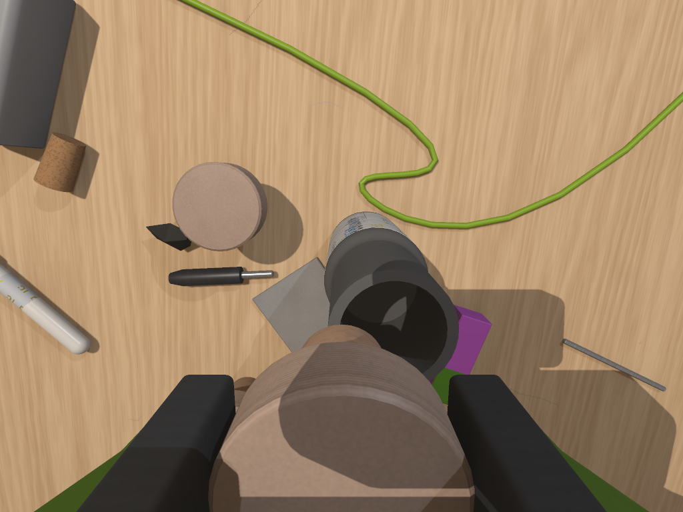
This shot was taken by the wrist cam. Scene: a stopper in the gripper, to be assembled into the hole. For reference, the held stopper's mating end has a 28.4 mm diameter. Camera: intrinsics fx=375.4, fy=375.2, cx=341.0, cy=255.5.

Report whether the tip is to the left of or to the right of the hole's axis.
Left
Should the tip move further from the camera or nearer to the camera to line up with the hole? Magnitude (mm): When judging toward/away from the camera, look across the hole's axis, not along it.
5 mm nearer
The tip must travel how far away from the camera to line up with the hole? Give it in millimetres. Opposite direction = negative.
-5
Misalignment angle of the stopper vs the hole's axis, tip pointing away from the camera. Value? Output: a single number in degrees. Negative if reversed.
0
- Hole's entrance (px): (393, 333)
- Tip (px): (341, 365)
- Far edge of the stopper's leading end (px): (347, 403)
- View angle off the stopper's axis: 29°
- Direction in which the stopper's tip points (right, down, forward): [0.00, -0.22, 0.98]
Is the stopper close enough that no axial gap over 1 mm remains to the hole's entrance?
No
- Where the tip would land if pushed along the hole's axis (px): (341, 356)
